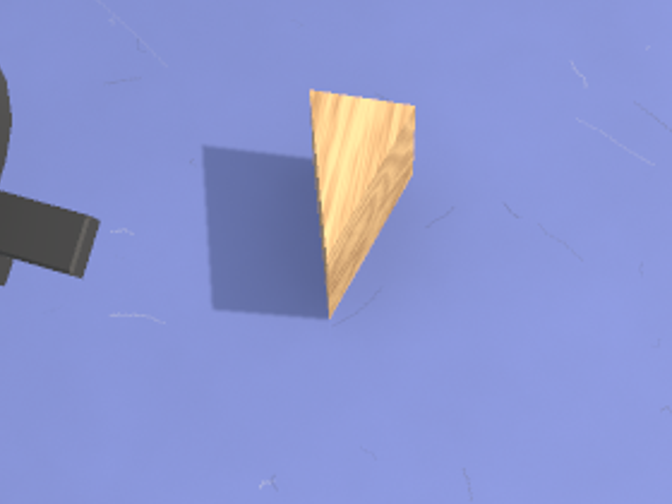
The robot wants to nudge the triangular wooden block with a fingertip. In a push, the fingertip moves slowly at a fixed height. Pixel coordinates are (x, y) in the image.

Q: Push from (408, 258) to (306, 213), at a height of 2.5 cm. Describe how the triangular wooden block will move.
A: It slides, and turns clockwise by about 45° (seen from above).

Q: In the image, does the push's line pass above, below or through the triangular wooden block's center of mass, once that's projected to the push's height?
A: Below it

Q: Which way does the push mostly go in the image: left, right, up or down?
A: left
